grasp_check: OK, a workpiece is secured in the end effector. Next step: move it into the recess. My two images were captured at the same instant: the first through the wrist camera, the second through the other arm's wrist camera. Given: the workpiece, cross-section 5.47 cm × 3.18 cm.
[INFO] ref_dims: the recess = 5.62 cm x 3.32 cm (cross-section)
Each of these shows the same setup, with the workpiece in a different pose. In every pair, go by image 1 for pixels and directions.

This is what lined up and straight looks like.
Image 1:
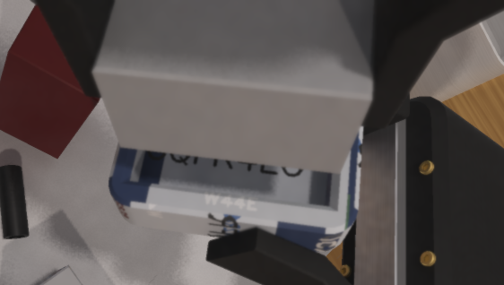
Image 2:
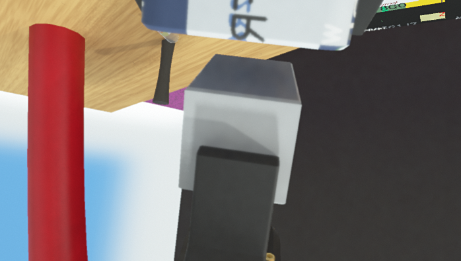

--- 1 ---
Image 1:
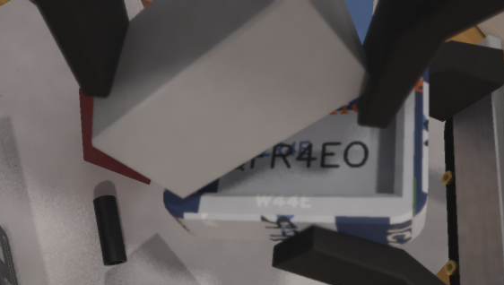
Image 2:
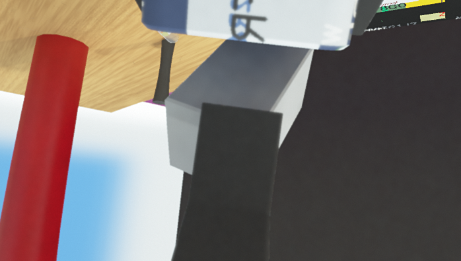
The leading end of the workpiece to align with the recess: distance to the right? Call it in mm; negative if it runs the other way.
3
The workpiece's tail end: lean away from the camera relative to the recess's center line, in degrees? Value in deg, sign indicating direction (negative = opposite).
9
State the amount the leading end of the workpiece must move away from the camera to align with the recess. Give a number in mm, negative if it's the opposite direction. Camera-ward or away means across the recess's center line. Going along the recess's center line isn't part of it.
-2
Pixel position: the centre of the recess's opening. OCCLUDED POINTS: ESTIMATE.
(285, 135)
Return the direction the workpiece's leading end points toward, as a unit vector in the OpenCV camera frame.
[0.67, 0.37, 0.64]

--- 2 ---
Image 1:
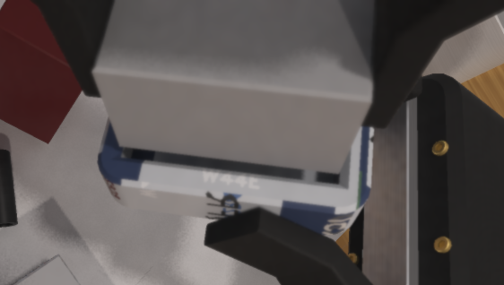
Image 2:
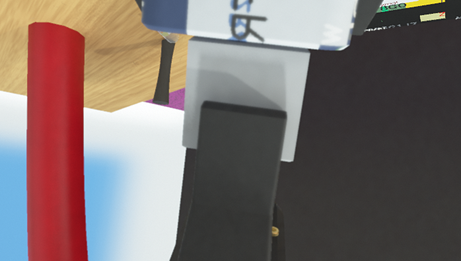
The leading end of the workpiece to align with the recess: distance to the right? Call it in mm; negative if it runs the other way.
0
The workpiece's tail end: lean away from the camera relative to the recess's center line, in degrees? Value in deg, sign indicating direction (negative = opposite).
0
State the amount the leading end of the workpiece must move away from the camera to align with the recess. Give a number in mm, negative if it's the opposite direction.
0
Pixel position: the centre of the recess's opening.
(236, 111)
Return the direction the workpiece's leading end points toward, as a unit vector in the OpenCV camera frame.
[0.06, 0.37, 0.93]
